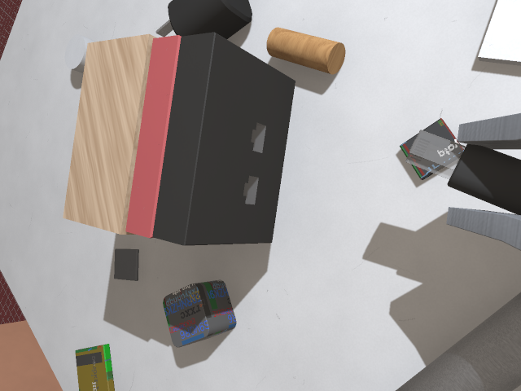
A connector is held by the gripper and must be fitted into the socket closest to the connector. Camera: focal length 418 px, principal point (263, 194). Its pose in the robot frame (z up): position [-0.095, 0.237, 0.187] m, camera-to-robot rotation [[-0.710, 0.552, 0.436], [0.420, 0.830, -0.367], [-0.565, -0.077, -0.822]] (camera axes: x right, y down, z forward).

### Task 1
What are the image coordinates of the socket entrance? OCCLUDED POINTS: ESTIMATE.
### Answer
(259, 138)
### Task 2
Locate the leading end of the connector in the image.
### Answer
(413, 146)
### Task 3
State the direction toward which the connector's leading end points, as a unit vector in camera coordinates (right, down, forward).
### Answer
[-0.84, -0.42, 0.36]
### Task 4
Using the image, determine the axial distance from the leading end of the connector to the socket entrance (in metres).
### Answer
0.0651 m
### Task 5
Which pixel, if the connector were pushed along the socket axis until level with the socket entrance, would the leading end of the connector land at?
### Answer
(259, 138)
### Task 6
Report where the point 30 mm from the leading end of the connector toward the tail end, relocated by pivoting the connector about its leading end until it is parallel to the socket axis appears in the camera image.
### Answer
(514, 152)
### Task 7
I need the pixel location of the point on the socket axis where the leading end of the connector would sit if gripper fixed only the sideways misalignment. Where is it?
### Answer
(413, 146)
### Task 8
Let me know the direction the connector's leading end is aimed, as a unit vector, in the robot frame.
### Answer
[0.52, -0.83, 0.21]
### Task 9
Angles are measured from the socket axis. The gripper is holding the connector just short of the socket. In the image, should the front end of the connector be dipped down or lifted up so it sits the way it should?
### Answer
down
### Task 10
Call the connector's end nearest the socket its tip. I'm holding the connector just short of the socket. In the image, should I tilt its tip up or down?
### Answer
Down
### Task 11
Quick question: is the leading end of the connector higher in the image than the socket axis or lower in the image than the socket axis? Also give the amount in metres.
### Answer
0.0000 m
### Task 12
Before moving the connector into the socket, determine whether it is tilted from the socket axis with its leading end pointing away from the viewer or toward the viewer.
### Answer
Toward
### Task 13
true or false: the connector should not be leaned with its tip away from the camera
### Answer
false
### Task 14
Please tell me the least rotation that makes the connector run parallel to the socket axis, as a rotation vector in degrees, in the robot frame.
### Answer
[8, 9, 17]
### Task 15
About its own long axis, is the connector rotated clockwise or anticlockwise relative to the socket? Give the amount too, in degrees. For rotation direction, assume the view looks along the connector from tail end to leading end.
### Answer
Anticlockwise, 3°
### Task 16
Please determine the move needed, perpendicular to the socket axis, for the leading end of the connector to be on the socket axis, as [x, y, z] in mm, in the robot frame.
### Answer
[0.0, 0.0, -0.1]
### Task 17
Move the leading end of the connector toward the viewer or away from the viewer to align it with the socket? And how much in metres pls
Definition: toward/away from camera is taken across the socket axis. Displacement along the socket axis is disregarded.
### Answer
Away, 0.0001 m
